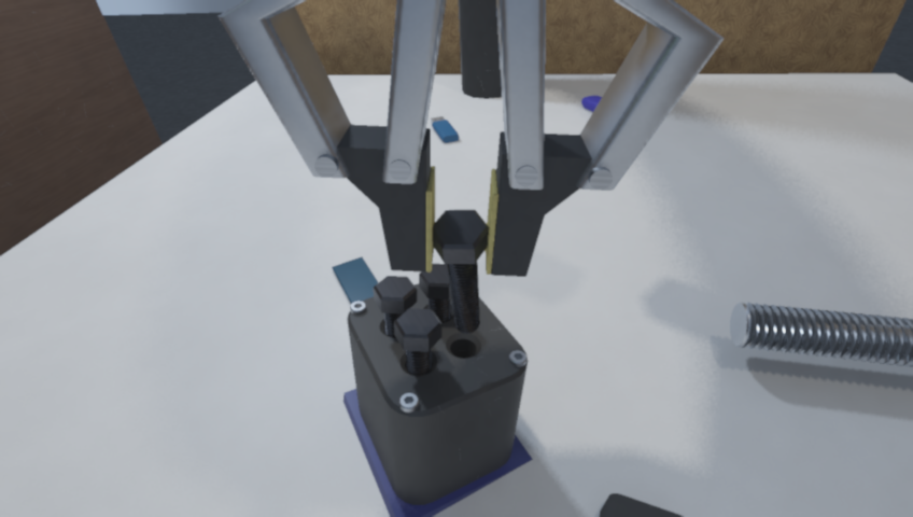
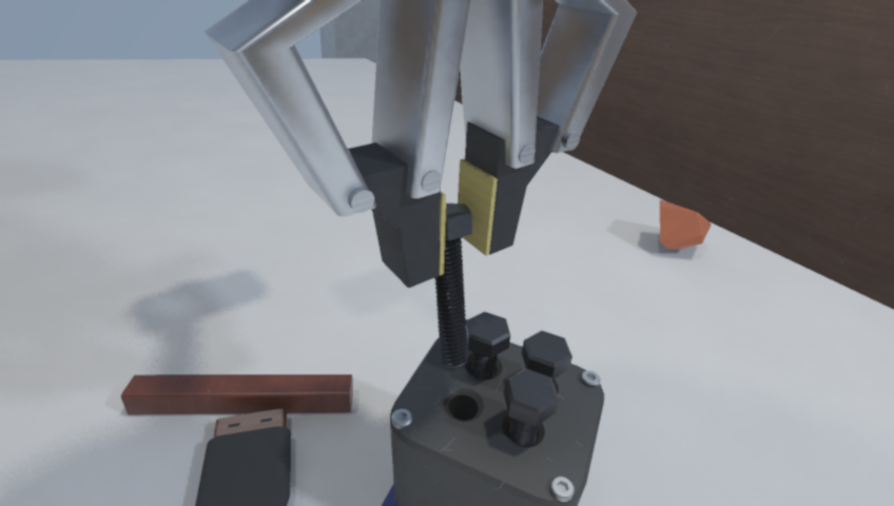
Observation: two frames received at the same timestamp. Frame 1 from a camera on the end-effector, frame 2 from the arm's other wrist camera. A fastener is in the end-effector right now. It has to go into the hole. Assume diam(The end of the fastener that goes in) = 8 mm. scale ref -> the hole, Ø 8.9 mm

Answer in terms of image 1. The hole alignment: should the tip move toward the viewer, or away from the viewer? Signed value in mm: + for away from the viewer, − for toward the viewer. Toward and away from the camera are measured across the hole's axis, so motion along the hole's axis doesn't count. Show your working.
Image 1: tip at (467, 322), hole at (463, 345)
Image 2: tip at (454, 360), hole at (463, 404)
Let g be the gap along the axis, d the offset away from image 1's camera, and s the offset to the right in image 1
s ≈ 0.8 mm
In image 1 it looks 6.7 mm out along the axis: 0.7 g + 0.72 d = 6.7
In image 2 it looks 11.3 mm out along the axis: 0.6 g - 0.62 d - 0.51 s = 11.3
Solving: g = 14.5 mm, d = -4.8 mm
Answer: 4.8

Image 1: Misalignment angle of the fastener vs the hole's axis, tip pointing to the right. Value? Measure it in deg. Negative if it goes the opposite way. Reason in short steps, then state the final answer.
Tip at (467, 322)
30 mm back along its center line: (462, 262)
If it were straight, that would be at (472, 241)
The difference has a component of 8.8 px to the left
At about 3.81 px/mm, that's 8.8 / 3.81 = 2.3 mm
Its back end leans asin(2.3 / 30) = 4° that way, so its tip points to the right
Answer: 4

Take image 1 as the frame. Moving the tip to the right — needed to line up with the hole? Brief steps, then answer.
Tip at (467, 322), hole at (463, 345)
Gap along the axis ≈ 14.7 mm
Pushed straight in, it lands at (465, 356)
Its miss has a component of 2.3 px to the right
Scale that way ≈ 3.05 px/mm
Offset = 2.3 / 3.05 = 0.8 mm
Answer: No

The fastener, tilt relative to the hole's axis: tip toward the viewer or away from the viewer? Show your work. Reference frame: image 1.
If it were straight, the fastener would be seen about 47° from end-on
It's seen about 31° from end-on
Its back end leans 47 - 31 = 16° toward the viewer, so its tip points away from the viewer
Answer: Away
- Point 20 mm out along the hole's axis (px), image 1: (466, 299)
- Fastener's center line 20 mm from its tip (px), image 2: (450, 295)
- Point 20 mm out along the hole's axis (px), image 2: (467, 357)
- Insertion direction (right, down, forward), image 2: [-0.03, 0.81, 0.58]
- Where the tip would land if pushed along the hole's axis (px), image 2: (452, 393)
